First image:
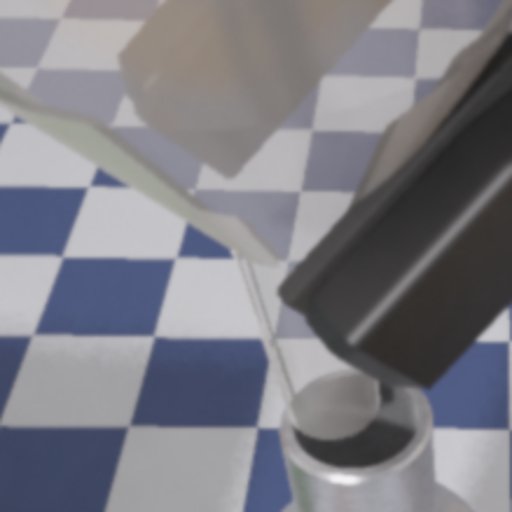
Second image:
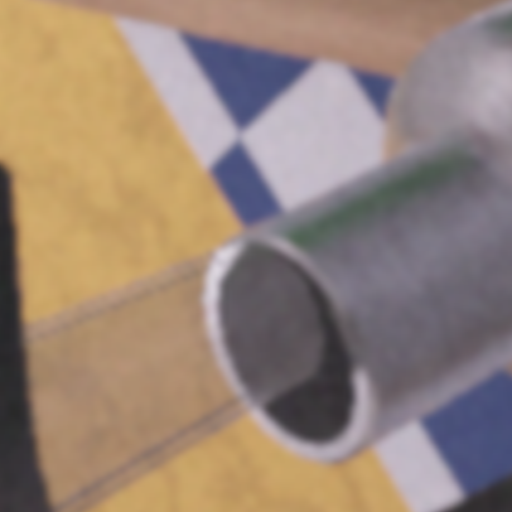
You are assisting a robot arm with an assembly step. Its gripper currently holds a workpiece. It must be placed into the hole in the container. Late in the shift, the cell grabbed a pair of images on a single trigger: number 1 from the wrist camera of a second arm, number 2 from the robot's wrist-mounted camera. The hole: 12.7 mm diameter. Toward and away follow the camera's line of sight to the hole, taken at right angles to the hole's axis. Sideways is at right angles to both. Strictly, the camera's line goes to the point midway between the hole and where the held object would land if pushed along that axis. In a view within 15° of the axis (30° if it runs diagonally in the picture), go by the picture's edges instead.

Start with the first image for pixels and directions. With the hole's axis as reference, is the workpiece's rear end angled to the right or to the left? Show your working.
Tip at [333, 403]
30 mm back along its center line: [284, 169]
If it were straight, that would be at [296, 158]
The difference has a component of 13.1 px to the left
At about 12.61 px/mm, that's 13.1 / 12.61 = 1.0 mm
Its rear end leans asin(1.0 / 30) = 2° that way, so its tip points to the right
=> Left
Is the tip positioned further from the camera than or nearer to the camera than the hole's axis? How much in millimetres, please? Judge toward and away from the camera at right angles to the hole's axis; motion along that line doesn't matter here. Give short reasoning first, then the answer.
The first image: tip at [333, 403], hole at [356, 420]
The second image: tip at [272, 307], hole at [283, 349]
Let g be the gap along the axis, d the offset away from the first image's camera, and s the offset to the right in the first image
s ≈ -2.0 mm
In the first image it looks 2.0 mm out along the axis: 0.66 g + 0.75 d + 0.01 s = 2.0
In the second image it looks -0.7 mm out along the axis: 0.81 g - 0.57 d - 0.16 s = -0.7
Solving: g = 0.4 mm, d = 2.3 mm
=> 2.3 mm further
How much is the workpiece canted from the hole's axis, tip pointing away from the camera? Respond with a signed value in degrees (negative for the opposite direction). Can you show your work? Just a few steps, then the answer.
Tip at [333, 403]
30 mm back along its center line: [284, 169]
If it were straight, that would be at [296, 158]
The difference has a component of 10.0 px nearer to the camera
At about 7.51 px/mm, that's 10.0 / 7.51 = 1.3 mm
Its rear end leans asin(1.3 / 30) = 2° that way, so its tip points further from the camera
=> 2
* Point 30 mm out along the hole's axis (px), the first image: [324, 177]
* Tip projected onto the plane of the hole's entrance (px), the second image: [277, 305]
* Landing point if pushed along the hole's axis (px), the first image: [334, 405]
